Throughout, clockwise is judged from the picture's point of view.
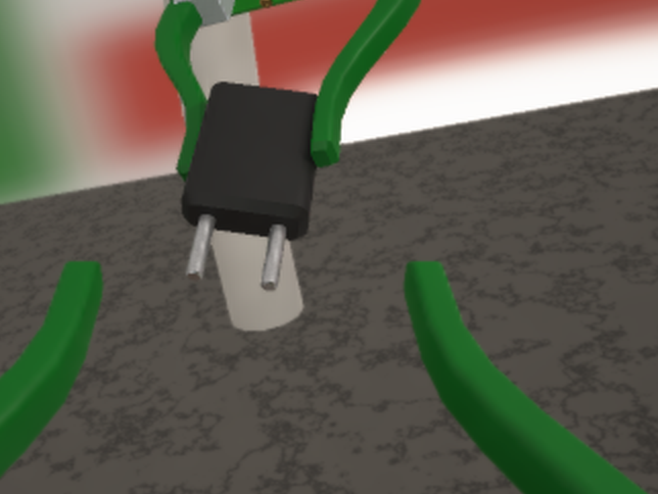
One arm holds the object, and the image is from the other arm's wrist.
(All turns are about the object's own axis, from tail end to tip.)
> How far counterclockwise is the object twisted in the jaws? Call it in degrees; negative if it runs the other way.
-23
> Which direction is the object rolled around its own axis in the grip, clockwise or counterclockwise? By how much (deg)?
clockwise, 23 degrees
